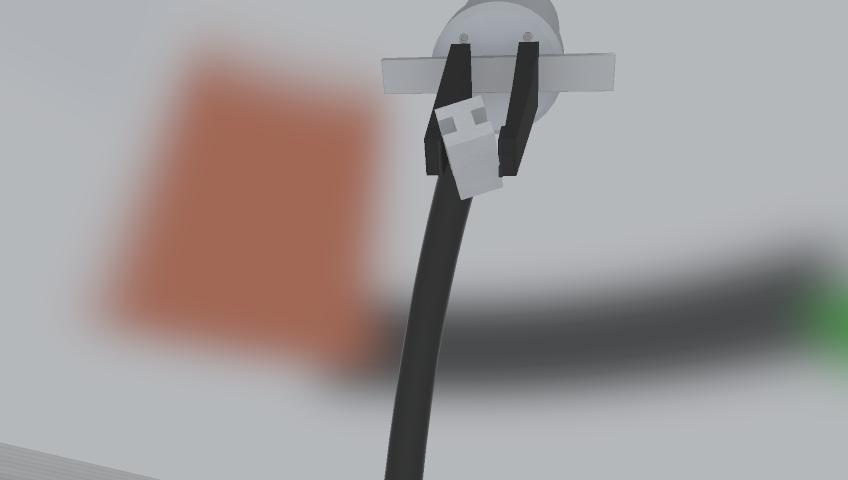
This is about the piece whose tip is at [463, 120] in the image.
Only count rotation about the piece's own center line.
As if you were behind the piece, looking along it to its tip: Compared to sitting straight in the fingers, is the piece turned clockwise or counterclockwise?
clockwise
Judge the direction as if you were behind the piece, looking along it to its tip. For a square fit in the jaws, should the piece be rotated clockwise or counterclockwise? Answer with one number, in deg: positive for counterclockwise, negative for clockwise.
20
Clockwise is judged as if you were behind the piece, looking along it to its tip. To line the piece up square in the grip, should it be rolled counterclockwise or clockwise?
counterclockwise
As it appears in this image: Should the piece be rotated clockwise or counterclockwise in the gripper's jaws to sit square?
clockwise
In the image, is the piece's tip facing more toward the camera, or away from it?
toward
